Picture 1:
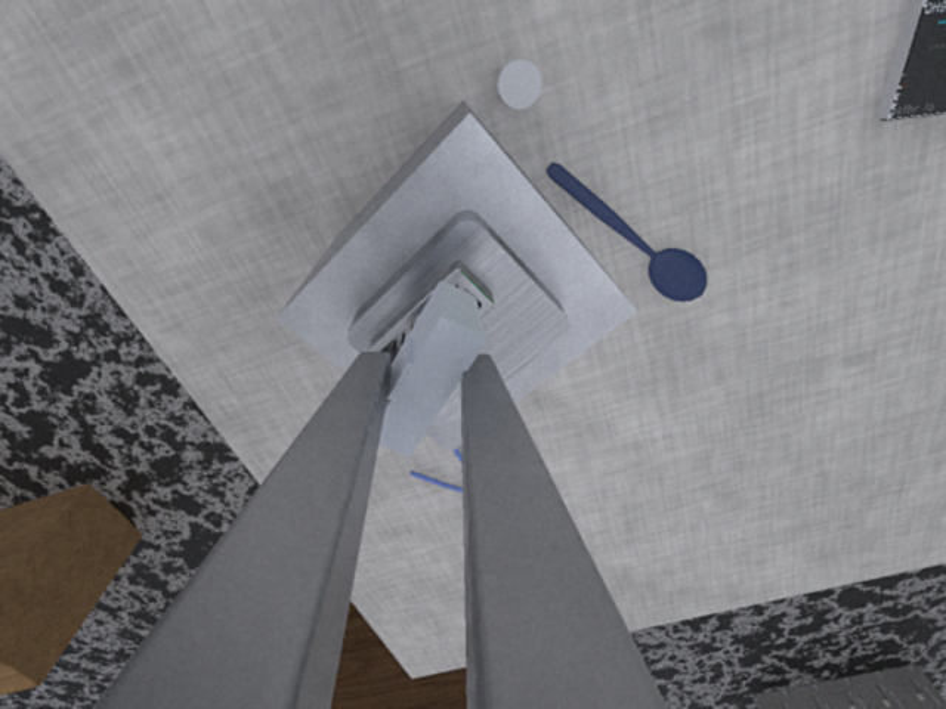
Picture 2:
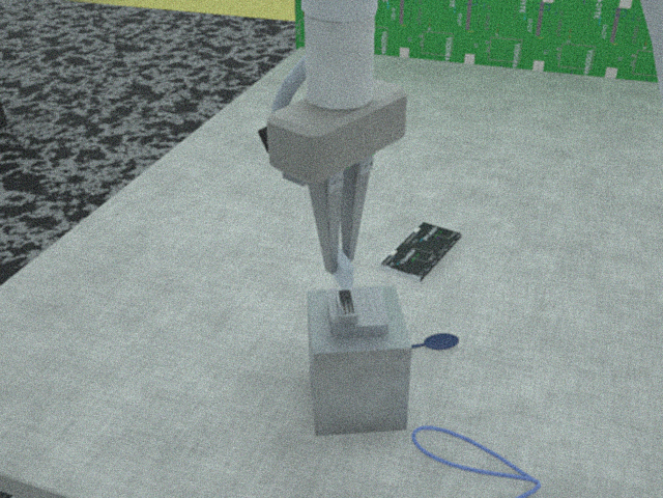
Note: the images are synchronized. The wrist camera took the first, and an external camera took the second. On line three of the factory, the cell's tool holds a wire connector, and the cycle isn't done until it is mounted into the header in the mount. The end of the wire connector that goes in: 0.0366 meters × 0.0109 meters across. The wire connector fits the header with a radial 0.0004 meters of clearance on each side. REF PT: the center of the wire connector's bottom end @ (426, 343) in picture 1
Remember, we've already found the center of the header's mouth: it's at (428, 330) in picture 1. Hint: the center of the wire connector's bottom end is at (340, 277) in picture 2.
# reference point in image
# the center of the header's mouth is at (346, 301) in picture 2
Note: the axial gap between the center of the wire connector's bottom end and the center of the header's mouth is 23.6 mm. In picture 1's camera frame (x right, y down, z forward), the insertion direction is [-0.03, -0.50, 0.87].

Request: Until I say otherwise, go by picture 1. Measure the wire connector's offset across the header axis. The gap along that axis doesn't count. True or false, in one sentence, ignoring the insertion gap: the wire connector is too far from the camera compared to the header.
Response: False, it is not too far from the camera.

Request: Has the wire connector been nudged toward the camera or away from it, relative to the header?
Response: Toward it

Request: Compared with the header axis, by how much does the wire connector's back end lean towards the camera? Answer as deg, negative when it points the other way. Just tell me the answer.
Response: -1

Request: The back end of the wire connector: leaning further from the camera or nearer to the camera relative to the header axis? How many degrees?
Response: further, 1 degree

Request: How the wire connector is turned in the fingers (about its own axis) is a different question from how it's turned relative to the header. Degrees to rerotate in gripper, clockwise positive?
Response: -28°

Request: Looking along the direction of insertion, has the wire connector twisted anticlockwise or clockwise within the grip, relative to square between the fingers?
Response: clockwise

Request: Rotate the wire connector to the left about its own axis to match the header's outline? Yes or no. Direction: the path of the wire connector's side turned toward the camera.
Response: no

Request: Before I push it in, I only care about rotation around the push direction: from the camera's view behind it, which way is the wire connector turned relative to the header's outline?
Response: Counterclockwise
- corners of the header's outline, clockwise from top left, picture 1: (376, 354), (458, 279), (484, 304), (402, 375)
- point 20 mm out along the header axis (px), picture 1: (425, 362)
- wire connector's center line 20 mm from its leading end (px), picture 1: (424, 386)
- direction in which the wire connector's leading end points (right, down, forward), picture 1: [-0.05, -0.52, 0.85]
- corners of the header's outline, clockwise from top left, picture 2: (338, 290), (350, 289), (354, 313), (342, 314)
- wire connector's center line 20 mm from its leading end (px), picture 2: (340, 259)
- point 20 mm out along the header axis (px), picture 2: (346, 284)
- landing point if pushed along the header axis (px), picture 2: (340, 298)
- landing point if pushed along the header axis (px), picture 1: (430, 307)
